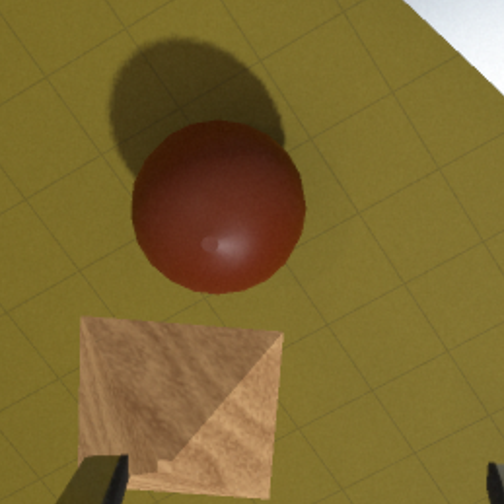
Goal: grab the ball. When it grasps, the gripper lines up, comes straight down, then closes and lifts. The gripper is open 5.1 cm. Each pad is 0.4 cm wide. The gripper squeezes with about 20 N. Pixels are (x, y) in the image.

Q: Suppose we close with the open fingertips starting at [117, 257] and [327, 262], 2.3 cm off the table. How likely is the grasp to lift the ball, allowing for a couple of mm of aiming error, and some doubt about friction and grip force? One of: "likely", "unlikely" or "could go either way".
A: could go either way
